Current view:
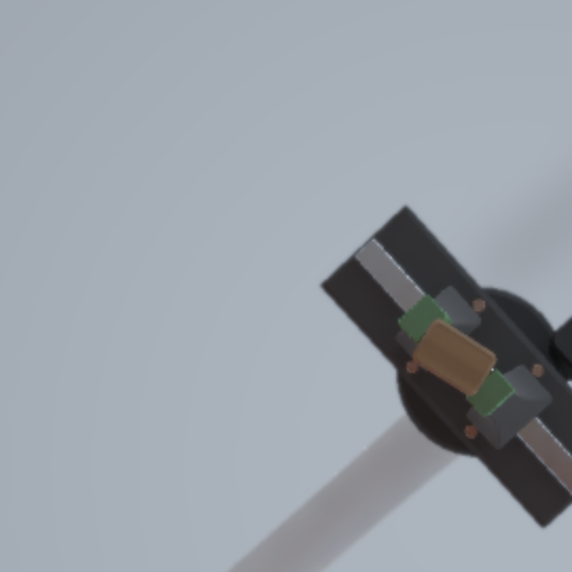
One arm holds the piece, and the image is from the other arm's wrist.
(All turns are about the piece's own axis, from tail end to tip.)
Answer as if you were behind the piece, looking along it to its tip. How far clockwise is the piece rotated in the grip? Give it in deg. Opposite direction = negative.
15

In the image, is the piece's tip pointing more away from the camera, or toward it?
toward

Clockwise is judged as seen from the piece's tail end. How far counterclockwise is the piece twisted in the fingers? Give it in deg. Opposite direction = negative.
-15
